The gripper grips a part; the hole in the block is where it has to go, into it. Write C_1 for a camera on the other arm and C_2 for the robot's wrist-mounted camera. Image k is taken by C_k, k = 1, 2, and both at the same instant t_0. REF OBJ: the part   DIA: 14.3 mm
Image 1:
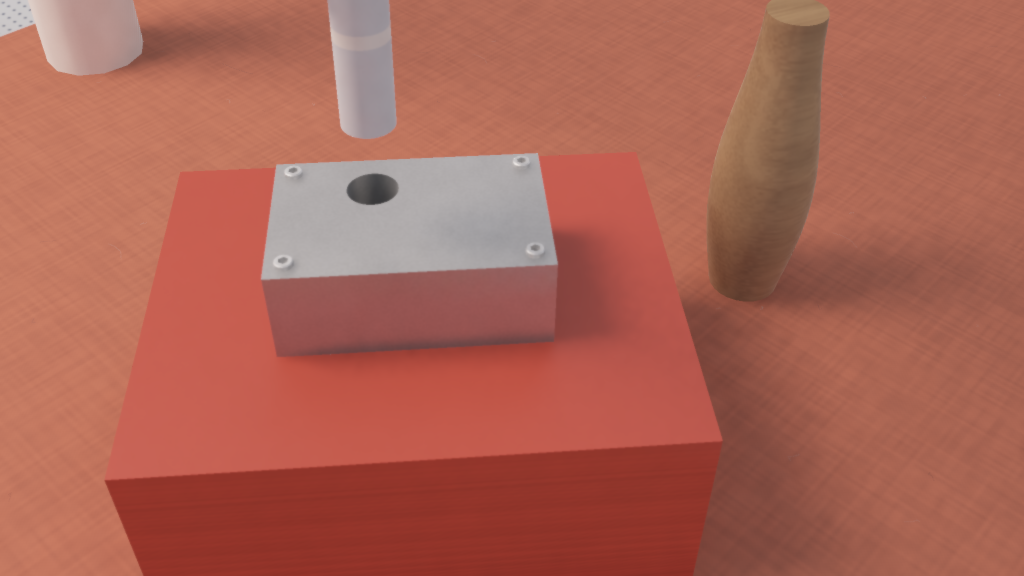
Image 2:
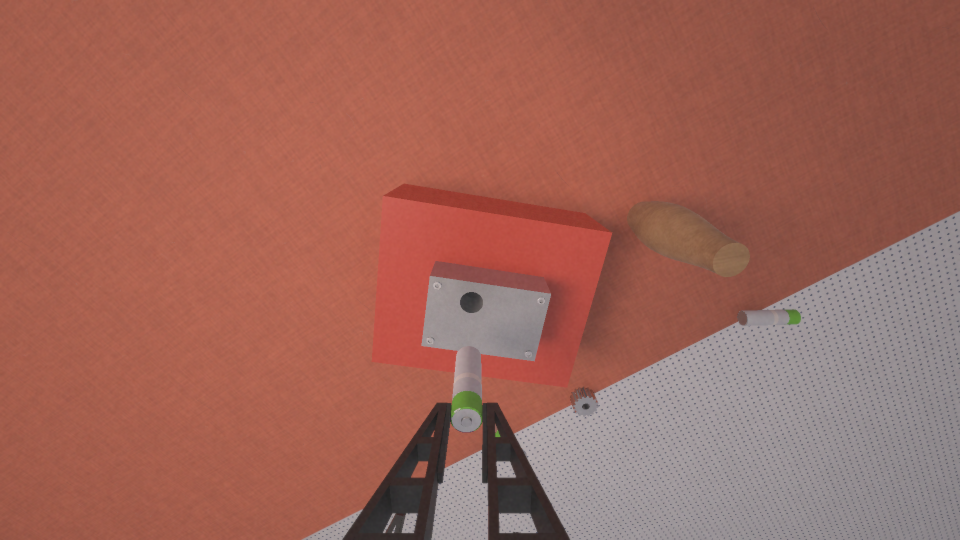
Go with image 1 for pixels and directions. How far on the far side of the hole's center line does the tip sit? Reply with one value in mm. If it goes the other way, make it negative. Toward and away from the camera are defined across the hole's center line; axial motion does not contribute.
-18

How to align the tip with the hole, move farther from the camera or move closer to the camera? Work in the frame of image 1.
farther

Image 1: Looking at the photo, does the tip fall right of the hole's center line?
yes

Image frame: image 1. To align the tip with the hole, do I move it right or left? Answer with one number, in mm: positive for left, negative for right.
1

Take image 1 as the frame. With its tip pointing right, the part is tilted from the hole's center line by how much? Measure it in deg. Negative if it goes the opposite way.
-1

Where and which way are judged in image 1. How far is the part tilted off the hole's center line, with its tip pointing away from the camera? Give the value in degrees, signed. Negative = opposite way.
-1
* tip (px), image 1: (368, 124)
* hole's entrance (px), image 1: (372, 189)
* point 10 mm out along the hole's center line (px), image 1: (369, 160)
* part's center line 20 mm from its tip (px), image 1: (362, 54)
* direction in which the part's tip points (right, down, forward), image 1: [-0.02, 0.75, 0.66]
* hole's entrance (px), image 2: (471, 302)
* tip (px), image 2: (468, 356)
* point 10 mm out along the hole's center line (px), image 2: (471, 309)
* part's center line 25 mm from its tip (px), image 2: (467, 384)
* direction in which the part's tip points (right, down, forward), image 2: [-0.02, -0.33, 0.94]
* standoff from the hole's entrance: 34 mm
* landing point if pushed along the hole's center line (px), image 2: (470, 327)
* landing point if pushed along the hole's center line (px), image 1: (378, 227)

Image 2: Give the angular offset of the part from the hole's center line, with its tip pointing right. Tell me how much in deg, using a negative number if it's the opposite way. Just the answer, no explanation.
-1
